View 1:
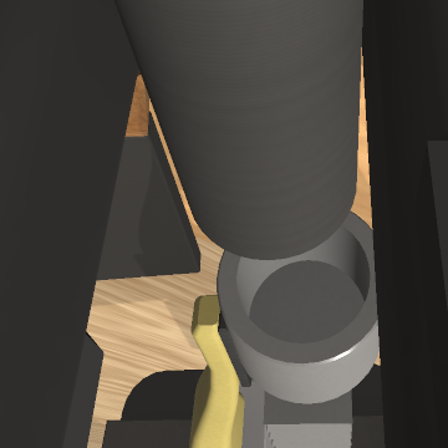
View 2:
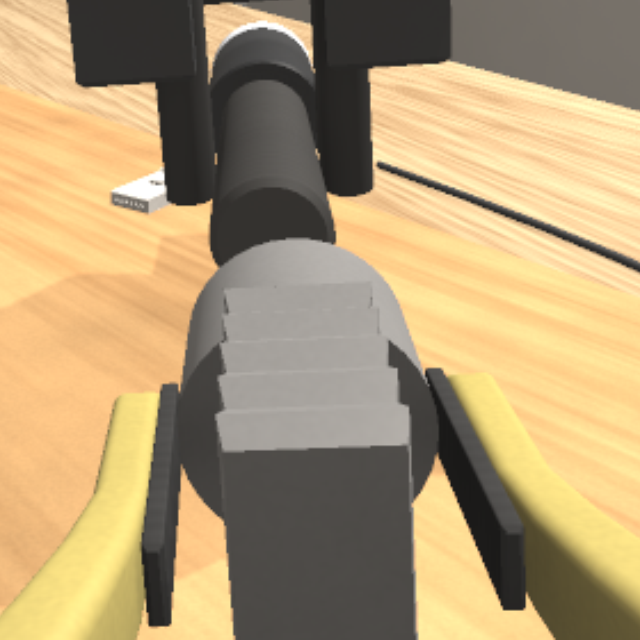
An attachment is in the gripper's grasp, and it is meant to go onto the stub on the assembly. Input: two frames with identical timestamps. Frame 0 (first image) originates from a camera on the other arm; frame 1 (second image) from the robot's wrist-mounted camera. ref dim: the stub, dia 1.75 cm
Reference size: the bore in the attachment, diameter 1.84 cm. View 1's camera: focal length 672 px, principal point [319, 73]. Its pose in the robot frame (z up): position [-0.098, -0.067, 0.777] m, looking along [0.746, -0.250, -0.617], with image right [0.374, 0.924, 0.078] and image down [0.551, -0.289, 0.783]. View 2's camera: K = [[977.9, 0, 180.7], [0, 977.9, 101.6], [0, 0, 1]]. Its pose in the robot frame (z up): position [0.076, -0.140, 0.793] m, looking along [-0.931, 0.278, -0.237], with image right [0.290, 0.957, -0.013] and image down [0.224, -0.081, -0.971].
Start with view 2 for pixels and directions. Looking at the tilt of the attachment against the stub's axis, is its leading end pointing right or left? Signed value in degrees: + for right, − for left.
0.0
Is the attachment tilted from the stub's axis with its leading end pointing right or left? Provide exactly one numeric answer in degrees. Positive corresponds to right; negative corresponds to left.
0.0
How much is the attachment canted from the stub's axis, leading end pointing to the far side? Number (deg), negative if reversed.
0.0
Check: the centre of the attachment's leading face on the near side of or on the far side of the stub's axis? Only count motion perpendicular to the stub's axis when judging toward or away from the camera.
Far side
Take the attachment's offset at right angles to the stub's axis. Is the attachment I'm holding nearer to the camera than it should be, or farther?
It's farther than it should be.
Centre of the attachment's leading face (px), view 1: [303, 274]
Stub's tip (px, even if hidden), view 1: [273, 185]
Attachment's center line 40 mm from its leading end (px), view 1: [312, 361]
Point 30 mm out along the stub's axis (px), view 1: [289, 293]
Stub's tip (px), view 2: [272, 240]
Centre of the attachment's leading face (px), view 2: [296, 340]
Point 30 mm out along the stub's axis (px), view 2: [278, 339]
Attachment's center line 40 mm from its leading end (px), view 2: [322, 598]
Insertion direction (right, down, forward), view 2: [0.07, -0.22, 0.97]
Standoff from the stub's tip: 27 mm
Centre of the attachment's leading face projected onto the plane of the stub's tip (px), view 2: [287, 249]
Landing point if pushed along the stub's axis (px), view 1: [292, 172]
